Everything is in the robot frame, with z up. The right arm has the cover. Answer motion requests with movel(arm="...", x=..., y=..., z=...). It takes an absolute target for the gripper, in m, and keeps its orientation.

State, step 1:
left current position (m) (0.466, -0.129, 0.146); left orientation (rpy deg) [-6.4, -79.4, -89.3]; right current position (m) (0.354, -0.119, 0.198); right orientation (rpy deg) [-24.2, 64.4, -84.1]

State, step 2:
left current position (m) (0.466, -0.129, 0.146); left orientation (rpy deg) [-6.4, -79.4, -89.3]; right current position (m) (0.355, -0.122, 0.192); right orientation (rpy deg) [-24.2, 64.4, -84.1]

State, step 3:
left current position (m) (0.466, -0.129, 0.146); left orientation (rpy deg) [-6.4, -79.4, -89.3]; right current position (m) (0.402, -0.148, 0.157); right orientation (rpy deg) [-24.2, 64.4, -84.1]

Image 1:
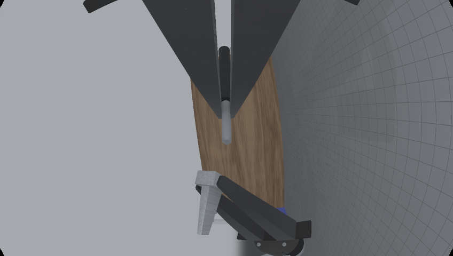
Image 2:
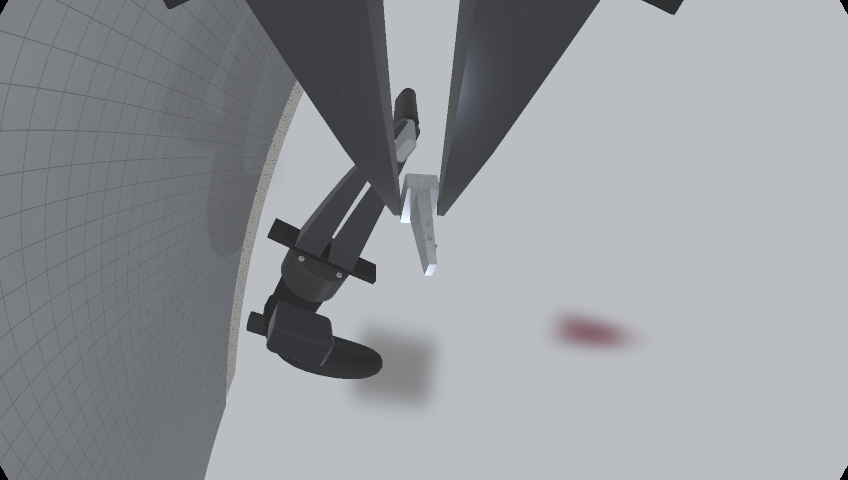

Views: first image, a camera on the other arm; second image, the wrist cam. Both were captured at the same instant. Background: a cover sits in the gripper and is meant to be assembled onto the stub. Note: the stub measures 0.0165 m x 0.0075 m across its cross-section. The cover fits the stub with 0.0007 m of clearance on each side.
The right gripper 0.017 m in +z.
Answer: movel(arm="right", x=0.402, y=-0.148, z=0.174)

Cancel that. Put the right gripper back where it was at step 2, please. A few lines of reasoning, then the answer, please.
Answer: Now at (0.402, -0.148, 0.157)
Move by (-0.047, 0.026, 0.035)
x: 0.402 - 0.047 = 0.355
y: -0.148 + 0.026 = -0.122
z: 0.157 + 0.035 = 0.192
Final answer: movel(arm="right", x=0.355, y=-0.122, z=0.192)
